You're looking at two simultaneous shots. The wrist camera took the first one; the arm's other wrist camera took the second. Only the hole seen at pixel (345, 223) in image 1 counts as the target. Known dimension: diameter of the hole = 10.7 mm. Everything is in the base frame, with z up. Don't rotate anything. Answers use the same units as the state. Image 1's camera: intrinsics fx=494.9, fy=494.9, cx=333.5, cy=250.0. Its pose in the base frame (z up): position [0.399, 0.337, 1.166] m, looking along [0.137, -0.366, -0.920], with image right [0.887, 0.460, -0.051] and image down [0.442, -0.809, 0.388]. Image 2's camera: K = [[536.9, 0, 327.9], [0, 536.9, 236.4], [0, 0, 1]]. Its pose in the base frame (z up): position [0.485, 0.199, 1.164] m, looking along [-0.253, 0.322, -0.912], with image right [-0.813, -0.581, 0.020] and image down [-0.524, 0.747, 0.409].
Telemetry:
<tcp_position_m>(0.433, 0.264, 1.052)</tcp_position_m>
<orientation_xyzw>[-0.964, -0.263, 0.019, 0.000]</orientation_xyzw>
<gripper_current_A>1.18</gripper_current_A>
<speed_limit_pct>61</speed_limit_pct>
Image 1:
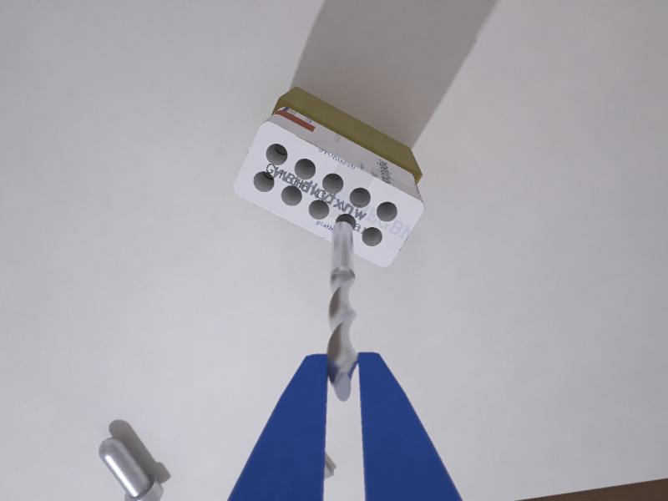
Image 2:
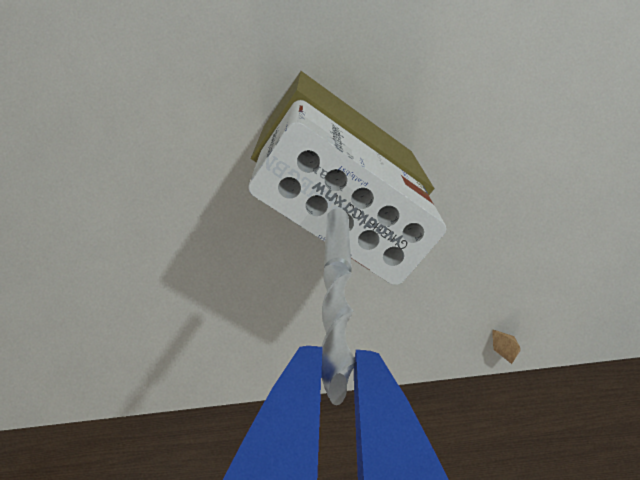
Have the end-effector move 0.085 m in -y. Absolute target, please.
(0.433, 0.179, 1.052)
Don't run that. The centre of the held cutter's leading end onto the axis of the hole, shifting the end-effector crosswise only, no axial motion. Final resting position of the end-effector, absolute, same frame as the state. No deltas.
(0.437, 0.258, 1.052)
